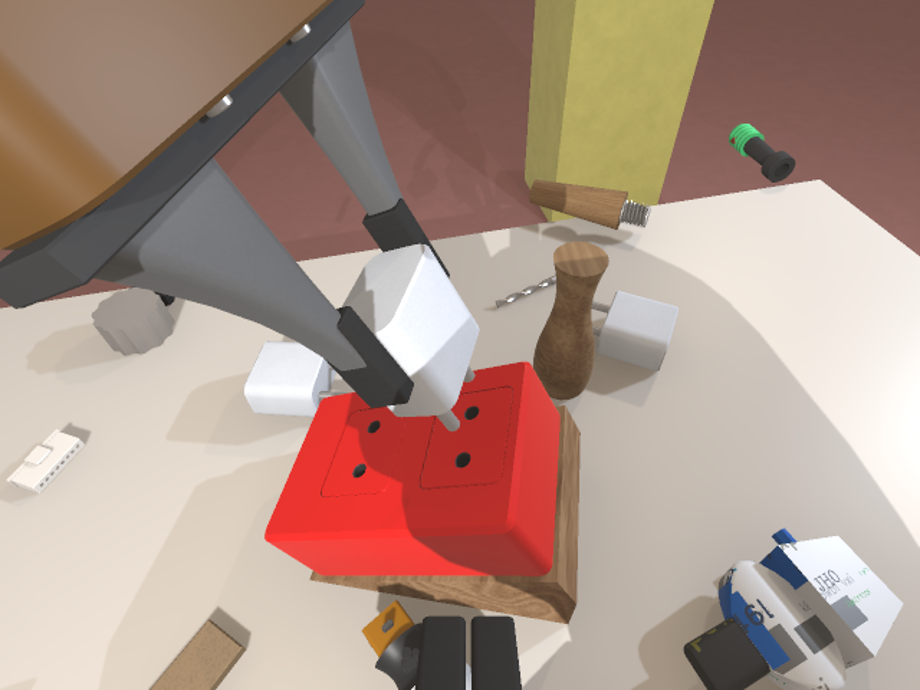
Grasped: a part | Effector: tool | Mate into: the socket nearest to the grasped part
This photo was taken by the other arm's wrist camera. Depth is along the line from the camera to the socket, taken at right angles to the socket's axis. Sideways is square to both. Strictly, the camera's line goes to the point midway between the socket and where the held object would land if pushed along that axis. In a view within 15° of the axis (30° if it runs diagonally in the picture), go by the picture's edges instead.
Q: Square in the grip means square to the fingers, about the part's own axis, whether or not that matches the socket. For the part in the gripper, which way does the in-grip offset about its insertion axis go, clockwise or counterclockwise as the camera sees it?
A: clockwise

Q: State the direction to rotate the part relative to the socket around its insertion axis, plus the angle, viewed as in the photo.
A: counterclockwise, 6°

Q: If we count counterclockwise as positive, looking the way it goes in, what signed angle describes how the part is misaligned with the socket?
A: -6°

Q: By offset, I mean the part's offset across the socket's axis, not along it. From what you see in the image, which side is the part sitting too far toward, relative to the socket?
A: The right
